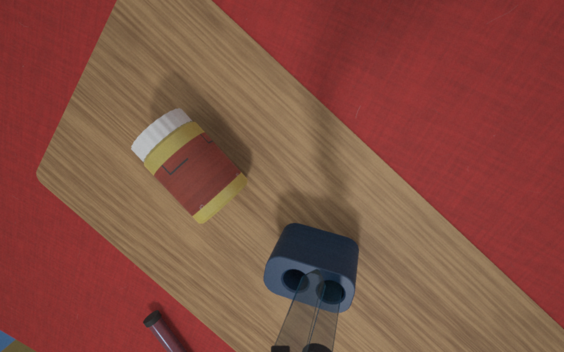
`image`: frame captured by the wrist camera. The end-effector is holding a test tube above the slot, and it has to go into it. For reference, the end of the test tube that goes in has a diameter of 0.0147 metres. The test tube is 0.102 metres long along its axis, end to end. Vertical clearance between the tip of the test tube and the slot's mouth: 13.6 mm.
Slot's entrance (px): (295, 281)
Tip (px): (317, 271)
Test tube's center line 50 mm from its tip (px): (297, 329)
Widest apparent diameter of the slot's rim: 26 px
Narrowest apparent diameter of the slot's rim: 20 px
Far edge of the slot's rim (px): (292, 290)
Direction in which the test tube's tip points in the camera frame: [0.29, -0.29, 0.91]
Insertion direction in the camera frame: [0.26, -0.36, 0.90]
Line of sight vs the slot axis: 41°
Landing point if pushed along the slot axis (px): (320, 258)
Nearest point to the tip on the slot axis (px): (290, 294)
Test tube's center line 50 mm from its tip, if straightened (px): (299, 335)
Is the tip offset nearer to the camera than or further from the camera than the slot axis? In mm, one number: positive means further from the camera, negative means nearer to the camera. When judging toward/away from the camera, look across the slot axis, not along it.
-24.4
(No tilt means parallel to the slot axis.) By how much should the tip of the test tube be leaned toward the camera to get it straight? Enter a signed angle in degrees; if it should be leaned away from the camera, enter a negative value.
3°
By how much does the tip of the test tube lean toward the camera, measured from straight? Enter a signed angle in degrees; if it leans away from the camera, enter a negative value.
-3°
